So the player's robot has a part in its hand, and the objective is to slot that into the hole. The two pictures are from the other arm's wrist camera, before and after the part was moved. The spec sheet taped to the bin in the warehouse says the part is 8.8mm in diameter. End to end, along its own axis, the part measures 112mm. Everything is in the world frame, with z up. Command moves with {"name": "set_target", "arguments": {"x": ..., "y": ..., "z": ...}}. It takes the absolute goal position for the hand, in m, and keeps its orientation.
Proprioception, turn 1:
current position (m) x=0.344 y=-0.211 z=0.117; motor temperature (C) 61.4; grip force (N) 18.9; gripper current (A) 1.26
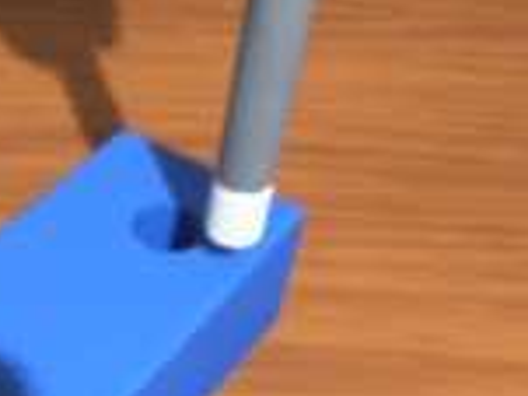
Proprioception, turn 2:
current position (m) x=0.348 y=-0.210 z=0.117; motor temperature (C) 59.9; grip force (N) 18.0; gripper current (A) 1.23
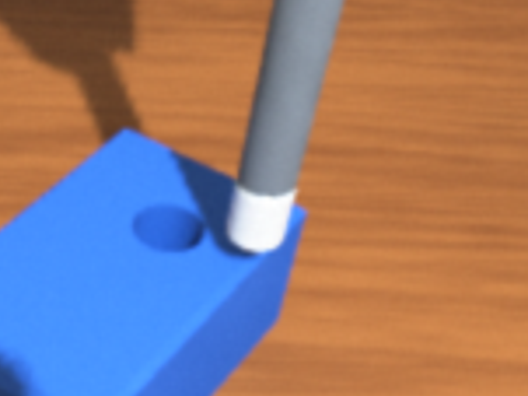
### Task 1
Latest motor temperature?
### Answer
59.9 C
